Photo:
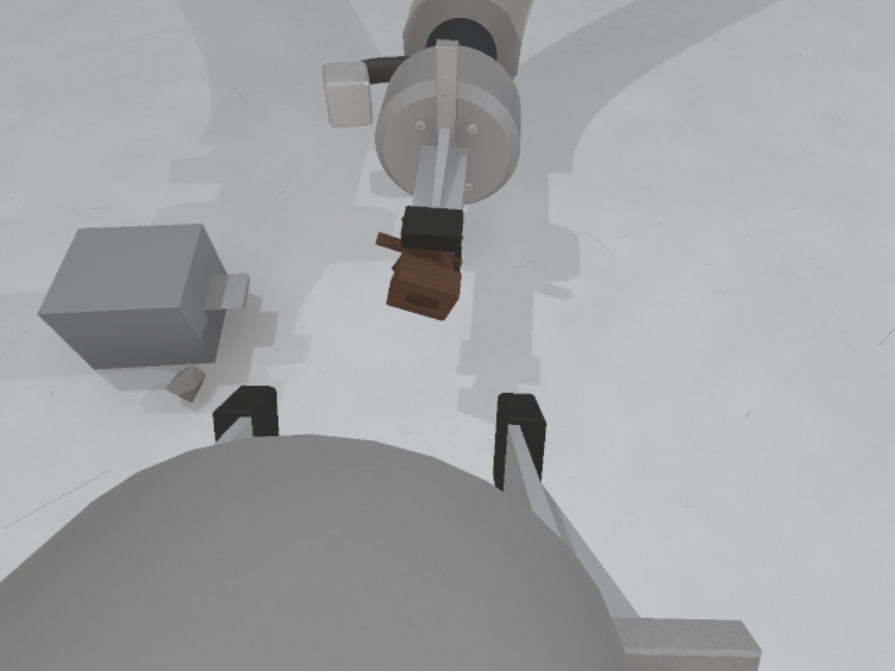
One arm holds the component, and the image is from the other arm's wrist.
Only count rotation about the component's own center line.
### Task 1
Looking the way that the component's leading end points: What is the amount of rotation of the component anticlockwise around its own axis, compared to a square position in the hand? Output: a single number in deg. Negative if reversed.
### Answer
19
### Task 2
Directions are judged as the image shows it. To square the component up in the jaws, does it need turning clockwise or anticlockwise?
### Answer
anticlockwise
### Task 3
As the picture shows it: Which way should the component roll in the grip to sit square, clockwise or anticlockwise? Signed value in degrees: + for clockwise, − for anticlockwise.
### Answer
-19
